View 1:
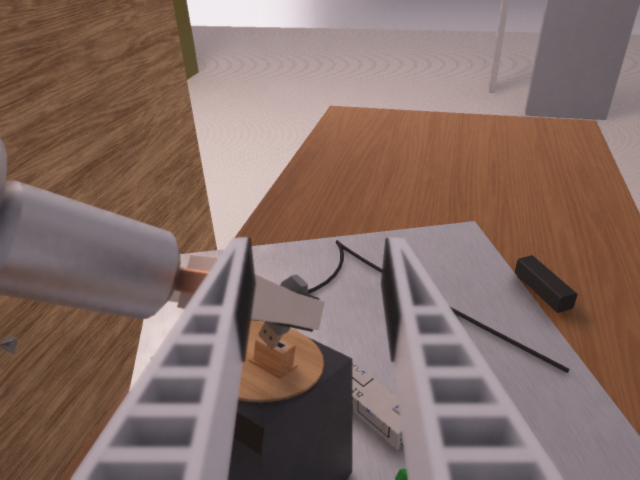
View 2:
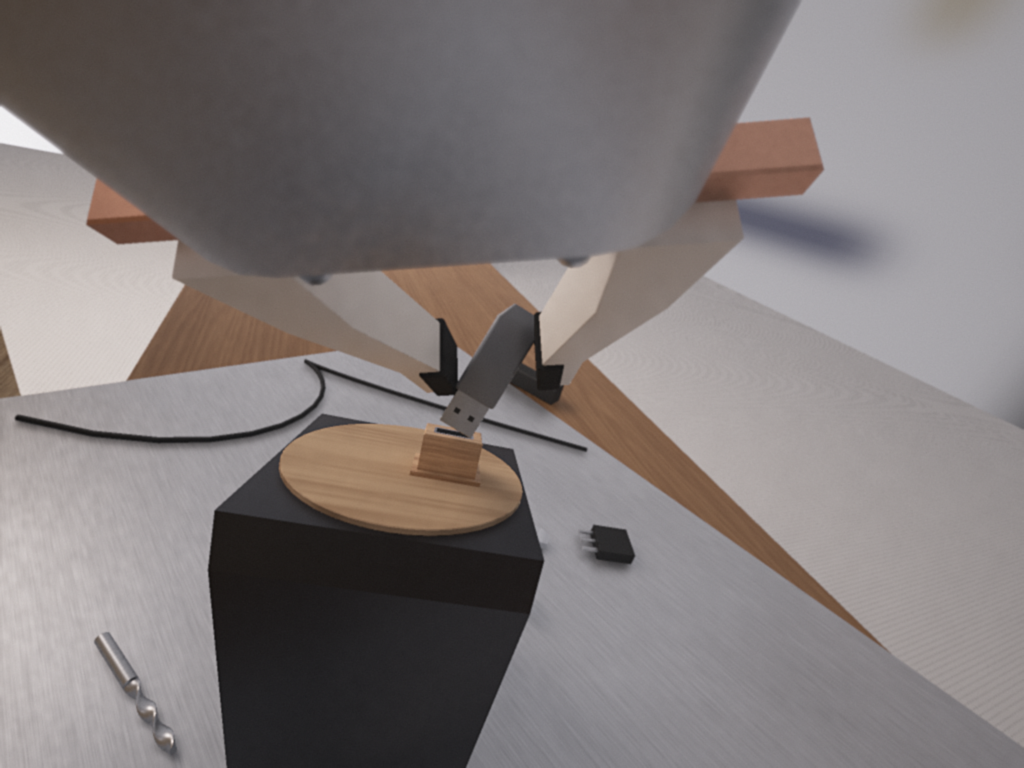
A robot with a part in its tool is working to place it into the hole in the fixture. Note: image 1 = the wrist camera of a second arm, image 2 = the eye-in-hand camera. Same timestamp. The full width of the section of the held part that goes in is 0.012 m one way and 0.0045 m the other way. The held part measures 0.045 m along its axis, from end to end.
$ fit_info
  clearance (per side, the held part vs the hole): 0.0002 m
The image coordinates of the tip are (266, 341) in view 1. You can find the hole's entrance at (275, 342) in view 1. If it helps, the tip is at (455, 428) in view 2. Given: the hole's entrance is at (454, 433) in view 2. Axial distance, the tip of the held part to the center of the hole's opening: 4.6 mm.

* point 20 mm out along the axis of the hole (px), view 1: (278, 312)
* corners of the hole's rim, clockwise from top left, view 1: (264, 340), (269, 337), (286, 345), (281, 348)
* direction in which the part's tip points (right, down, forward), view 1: [-0.43, 0.80, 0.43]
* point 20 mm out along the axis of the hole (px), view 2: (465, 378)
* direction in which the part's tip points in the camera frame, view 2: [-0.52, 0.85, 0.06]
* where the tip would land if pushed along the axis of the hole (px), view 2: (453, 441)
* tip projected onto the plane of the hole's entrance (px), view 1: (266, 348)

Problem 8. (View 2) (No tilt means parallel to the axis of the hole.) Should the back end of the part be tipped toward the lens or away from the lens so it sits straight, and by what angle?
Toward the lens, 5°

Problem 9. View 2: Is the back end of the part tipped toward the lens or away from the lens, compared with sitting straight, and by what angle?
Away from the lens, 5°

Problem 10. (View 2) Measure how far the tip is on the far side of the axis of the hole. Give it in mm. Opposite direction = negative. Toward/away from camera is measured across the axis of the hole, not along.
-8.2

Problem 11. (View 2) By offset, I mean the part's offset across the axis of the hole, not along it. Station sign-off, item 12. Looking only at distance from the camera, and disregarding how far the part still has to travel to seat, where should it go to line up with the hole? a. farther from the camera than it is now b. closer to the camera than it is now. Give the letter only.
a

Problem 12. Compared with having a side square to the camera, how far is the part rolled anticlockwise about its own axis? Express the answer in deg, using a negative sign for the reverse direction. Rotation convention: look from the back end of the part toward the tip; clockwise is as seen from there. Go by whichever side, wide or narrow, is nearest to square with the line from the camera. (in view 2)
1

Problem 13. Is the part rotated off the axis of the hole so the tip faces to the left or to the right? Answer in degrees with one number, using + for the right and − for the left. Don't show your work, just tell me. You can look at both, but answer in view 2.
-19

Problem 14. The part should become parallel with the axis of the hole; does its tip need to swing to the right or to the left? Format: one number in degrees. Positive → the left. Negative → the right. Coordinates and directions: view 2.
-19
